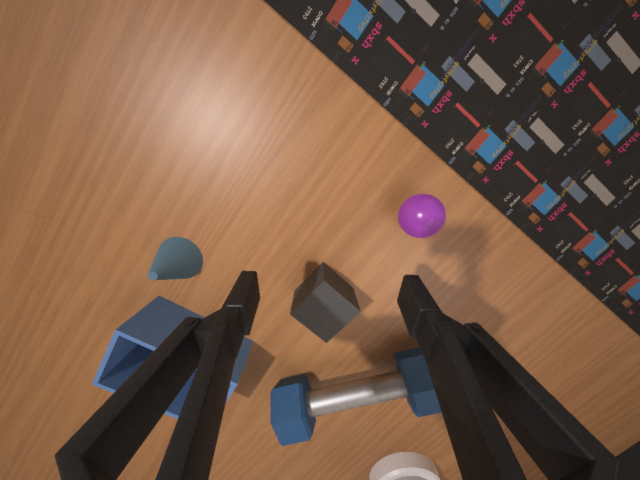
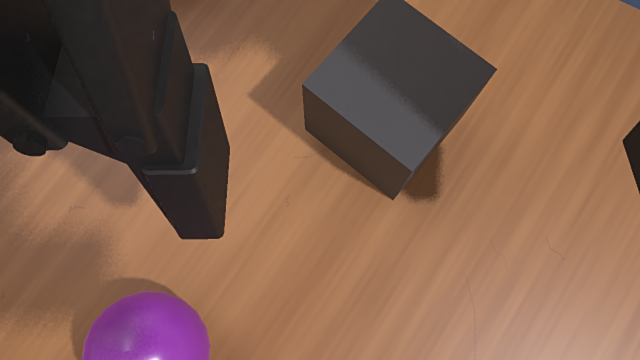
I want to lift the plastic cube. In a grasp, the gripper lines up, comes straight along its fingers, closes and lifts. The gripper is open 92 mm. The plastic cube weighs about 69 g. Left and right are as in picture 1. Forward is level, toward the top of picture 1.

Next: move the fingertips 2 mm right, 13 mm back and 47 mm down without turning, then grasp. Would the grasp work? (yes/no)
no

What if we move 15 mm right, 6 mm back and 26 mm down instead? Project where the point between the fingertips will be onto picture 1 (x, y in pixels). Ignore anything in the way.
(347, 278)

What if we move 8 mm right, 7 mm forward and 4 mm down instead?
(341, 274)
